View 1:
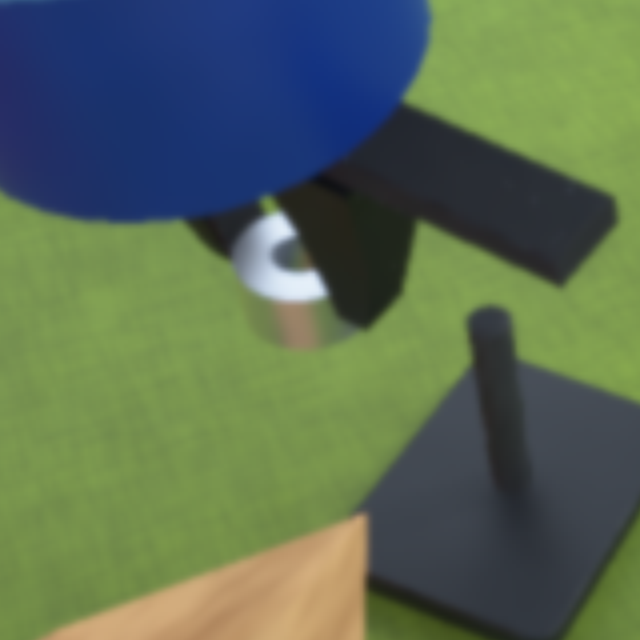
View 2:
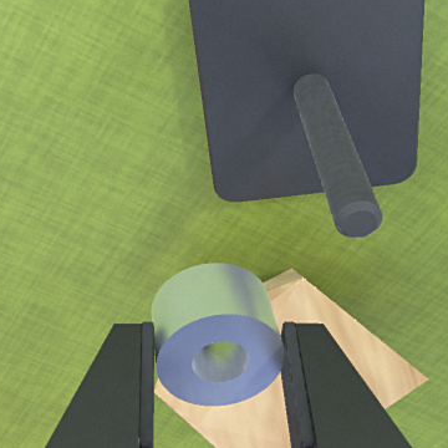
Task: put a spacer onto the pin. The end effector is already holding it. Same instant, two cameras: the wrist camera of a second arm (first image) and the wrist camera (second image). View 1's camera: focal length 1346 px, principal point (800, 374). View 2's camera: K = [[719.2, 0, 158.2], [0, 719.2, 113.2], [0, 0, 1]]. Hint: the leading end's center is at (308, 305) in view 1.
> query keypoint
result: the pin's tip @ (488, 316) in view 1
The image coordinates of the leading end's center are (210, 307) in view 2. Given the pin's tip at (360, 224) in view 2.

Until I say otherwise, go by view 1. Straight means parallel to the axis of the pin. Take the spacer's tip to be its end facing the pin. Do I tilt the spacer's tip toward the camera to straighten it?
Yes.
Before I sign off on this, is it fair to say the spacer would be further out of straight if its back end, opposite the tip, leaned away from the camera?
No
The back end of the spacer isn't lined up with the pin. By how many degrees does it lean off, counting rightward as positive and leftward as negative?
+5°
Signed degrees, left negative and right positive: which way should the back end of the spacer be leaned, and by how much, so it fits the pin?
-5°
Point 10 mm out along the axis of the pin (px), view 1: (482, 275)
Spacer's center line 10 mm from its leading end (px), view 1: (301, 264)
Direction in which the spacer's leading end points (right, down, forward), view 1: [-0.16, 0.66, 0.74]
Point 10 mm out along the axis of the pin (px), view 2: (375, 265)
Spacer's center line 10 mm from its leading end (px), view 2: (218, 350)
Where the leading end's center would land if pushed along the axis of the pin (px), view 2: (209, 296)
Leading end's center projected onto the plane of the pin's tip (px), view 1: (311, 317)
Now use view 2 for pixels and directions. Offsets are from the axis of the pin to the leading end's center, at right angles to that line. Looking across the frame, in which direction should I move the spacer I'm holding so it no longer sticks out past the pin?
To the right.
